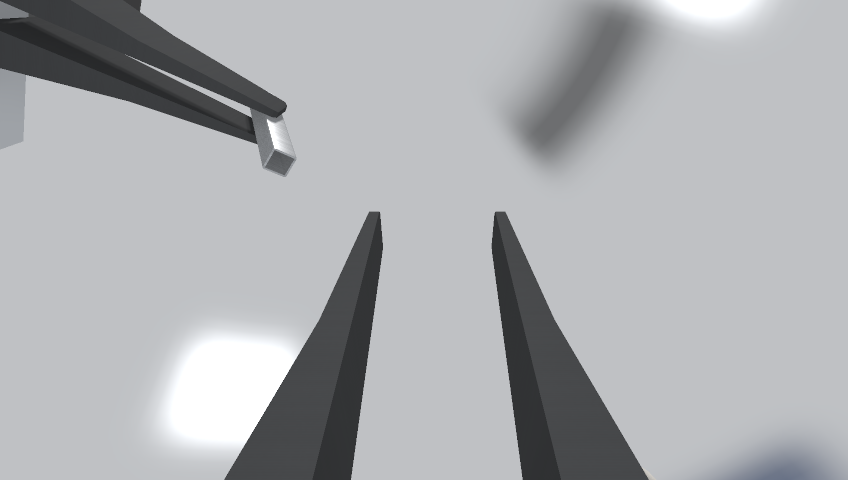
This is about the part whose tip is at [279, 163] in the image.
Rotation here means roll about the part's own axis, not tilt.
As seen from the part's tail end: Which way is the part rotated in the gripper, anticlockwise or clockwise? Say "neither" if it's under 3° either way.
Anticlockwise
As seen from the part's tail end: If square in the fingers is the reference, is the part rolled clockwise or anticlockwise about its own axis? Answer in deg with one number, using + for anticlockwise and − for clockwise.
11
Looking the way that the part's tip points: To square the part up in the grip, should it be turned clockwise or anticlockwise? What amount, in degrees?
11° clockwise
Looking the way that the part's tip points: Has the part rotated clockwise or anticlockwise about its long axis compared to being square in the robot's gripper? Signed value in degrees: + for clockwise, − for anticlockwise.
-11
